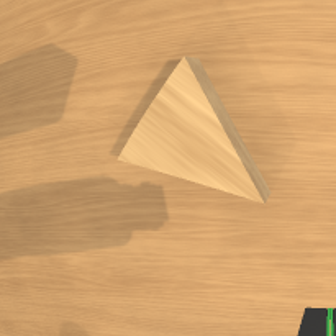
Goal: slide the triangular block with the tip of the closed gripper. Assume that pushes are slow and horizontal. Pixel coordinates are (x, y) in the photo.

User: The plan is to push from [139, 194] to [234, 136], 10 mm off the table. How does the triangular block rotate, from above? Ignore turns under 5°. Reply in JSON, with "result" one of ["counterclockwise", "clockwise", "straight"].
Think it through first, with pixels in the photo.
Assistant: In the photo, it goes mostly right.
The center of mass is at [192, 136].
The push's line passes below the center of mass.
Pushing right, below the center of mass, turns it counterclockwise.
Answer: {"result": "counterclockwise"}
